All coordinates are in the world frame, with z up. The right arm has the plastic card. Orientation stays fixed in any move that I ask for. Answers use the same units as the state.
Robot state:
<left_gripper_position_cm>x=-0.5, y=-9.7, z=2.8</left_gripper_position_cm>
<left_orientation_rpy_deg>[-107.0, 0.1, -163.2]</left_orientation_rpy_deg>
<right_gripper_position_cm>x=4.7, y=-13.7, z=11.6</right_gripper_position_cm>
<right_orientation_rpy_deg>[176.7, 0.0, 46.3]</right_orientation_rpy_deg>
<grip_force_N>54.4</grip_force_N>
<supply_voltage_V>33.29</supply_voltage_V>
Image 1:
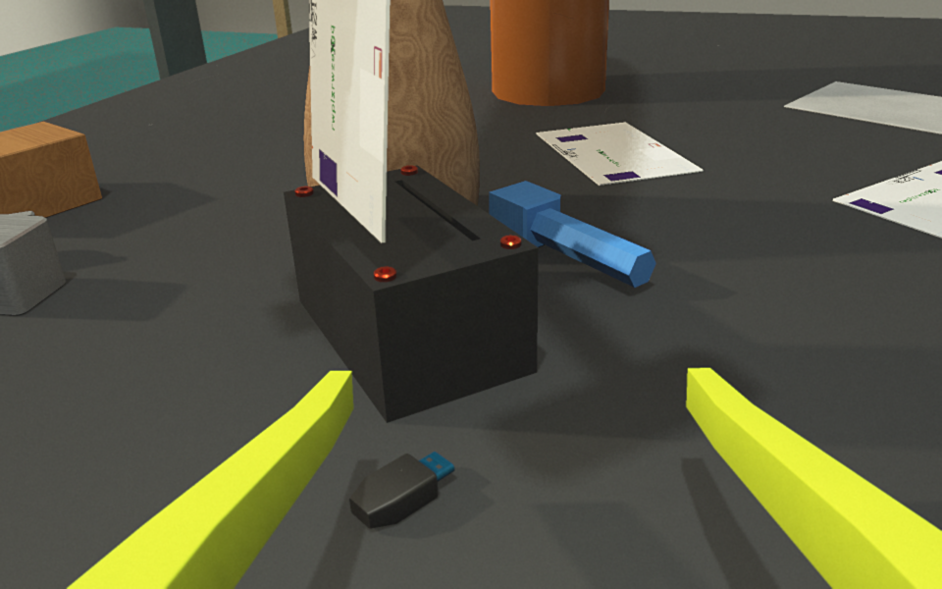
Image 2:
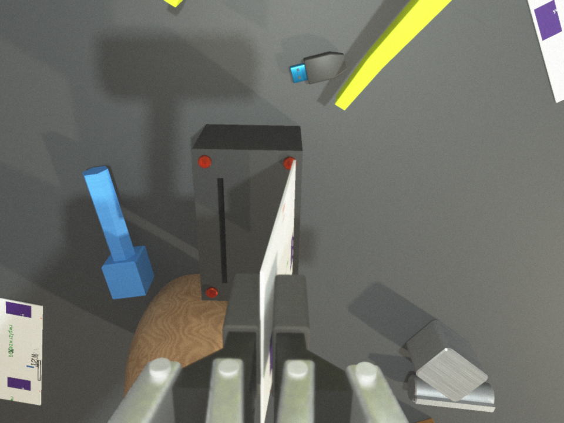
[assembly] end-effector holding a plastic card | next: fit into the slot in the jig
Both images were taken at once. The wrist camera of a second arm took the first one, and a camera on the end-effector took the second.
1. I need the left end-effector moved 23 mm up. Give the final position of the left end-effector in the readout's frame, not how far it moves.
x=-0.5, y=-9.7, z=5.1
